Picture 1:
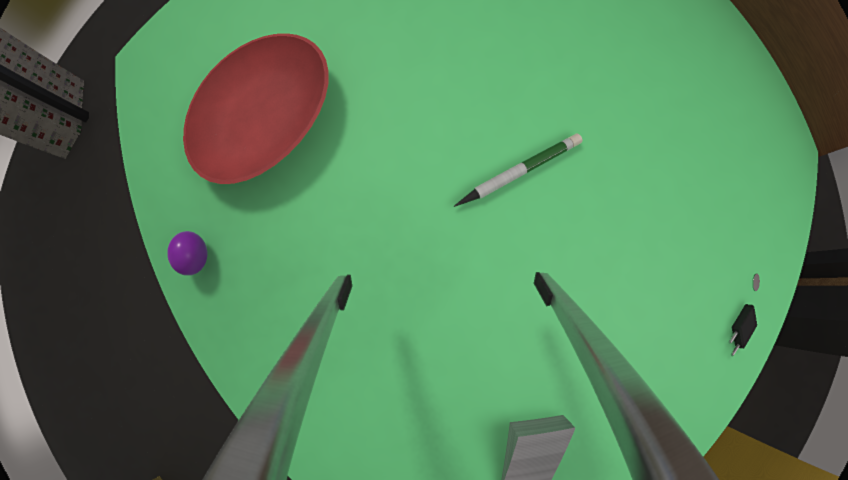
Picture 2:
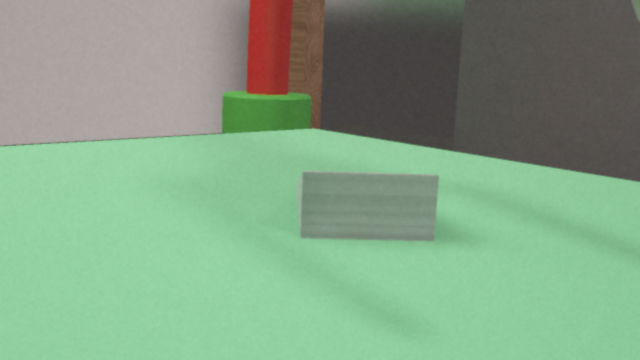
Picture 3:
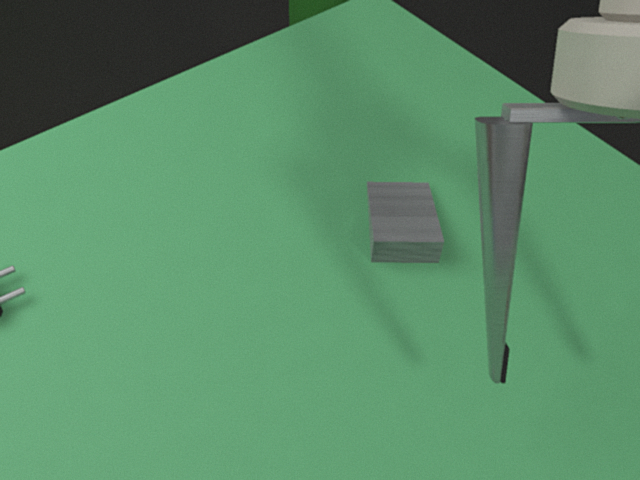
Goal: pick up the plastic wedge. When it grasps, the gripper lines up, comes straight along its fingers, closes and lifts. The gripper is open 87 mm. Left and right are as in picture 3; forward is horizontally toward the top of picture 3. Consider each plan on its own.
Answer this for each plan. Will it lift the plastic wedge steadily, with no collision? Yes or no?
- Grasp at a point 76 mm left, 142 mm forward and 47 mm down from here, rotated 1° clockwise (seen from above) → Yes
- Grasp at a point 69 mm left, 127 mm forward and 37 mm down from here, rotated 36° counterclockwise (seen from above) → No
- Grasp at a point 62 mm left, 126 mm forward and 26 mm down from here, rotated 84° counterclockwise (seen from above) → No
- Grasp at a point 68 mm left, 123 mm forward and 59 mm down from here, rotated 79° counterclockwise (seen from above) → No
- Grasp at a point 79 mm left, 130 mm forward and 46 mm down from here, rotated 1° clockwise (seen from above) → Yes
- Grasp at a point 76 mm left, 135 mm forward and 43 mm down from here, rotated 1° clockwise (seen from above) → Yes
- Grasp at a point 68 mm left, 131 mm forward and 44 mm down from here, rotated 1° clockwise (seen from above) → Yes
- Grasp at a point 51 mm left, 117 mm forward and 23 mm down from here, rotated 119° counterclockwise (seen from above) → No
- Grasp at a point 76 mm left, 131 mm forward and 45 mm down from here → Yes
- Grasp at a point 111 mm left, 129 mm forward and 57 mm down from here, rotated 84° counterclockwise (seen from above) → No
